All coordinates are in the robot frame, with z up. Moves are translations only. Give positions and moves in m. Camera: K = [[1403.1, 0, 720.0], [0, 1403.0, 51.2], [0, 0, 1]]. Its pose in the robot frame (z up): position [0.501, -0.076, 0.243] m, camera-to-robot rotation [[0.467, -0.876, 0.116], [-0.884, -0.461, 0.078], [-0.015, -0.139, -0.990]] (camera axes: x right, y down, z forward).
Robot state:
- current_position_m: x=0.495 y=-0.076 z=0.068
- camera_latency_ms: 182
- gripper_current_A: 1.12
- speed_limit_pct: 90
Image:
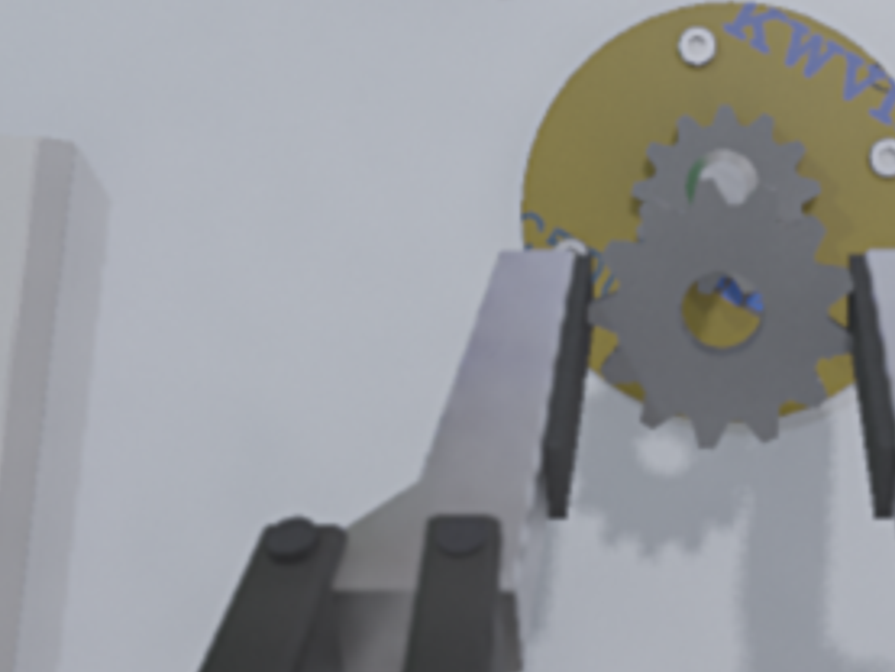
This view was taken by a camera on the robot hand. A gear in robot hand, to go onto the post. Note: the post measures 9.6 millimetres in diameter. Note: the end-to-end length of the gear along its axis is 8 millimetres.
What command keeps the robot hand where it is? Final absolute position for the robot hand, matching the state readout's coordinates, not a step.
x=0.495 y=-0.076 z=0.068
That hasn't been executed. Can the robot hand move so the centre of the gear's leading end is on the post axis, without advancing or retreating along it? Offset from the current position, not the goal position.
x=0.013 y=0.007 z=0.000
